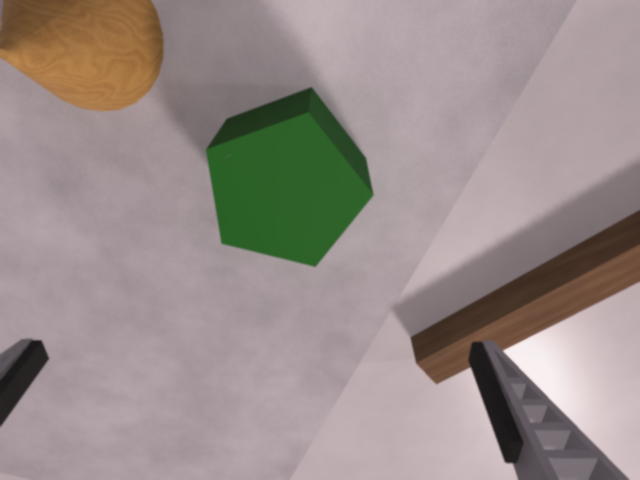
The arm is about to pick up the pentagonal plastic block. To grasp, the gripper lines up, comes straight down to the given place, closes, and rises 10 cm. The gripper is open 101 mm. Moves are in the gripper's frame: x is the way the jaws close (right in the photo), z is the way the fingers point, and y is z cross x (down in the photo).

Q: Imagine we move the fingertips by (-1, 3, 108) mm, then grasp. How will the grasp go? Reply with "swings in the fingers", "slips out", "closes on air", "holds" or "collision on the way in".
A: holds

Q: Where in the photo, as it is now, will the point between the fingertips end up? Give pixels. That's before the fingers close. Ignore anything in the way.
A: (286, 182)
